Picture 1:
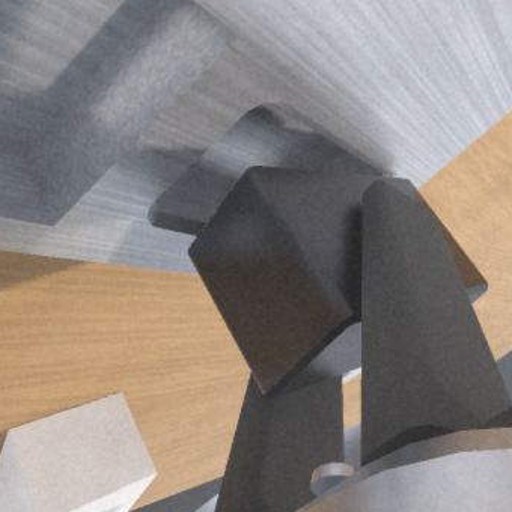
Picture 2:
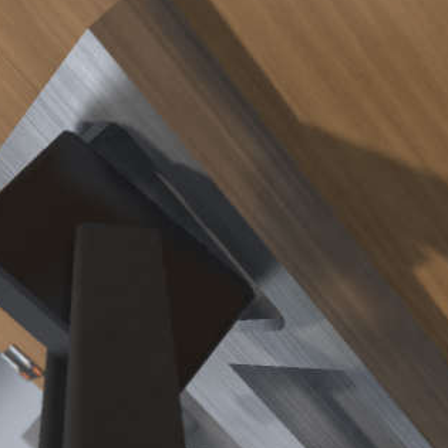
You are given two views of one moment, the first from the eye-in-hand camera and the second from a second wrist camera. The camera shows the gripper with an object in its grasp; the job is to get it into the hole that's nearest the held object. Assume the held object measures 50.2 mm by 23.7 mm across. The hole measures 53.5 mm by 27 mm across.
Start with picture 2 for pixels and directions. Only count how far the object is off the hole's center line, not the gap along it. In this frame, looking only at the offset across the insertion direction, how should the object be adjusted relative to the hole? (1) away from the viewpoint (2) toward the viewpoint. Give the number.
1
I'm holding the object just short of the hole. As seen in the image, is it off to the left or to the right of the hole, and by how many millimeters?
To the left, 4.9 mm
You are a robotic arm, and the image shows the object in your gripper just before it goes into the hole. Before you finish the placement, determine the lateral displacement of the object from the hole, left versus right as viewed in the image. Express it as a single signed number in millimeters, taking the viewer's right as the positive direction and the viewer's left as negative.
-4.9 mm
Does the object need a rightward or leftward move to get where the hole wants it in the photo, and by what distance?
Rightward, 4.9 mm
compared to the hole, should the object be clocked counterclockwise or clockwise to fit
clockwise
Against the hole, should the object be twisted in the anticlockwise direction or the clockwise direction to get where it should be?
clockwise
